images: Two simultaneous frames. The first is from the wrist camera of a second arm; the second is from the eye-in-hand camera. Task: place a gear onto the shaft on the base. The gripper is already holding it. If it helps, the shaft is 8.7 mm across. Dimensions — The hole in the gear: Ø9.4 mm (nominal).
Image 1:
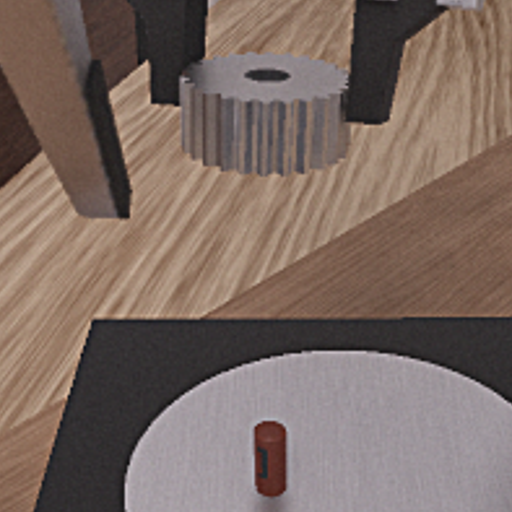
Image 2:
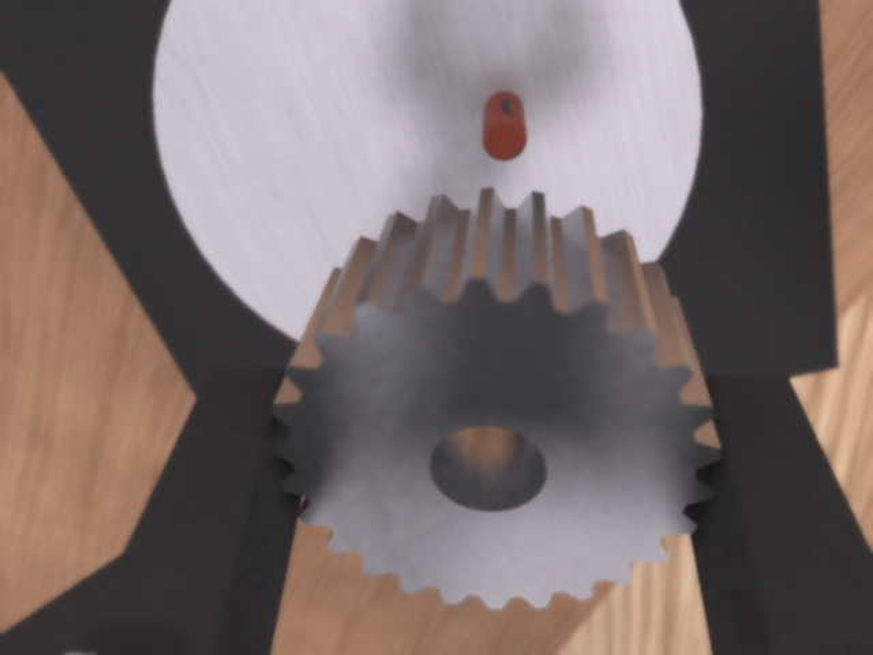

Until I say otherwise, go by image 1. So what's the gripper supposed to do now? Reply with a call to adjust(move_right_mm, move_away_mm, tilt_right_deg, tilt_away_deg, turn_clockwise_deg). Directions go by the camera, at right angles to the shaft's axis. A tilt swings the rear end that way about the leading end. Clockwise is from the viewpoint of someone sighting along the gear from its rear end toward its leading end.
adjust(-0.6, 3.8, -3, -1, 0)
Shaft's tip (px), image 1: (269, 428)
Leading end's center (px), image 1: (265, 143)
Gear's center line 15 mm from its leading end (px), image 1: (267, 75)
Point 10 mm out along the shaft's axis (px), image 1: (268, 398)
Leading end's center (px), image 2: (494, 359)
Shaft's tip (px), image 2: (504, 140)
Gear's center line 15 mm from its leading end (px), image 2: (487, 470)
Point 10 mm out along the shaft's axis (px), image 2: (505, 157)
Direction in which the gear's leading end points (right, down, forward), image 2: [0.10, -0.55, 0.83]
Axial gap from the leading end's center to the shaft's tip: 80.5 mm
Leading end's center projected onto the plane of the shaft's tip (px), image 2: (495, 122)
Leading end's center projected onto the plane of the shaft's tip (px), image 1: (272, 438)
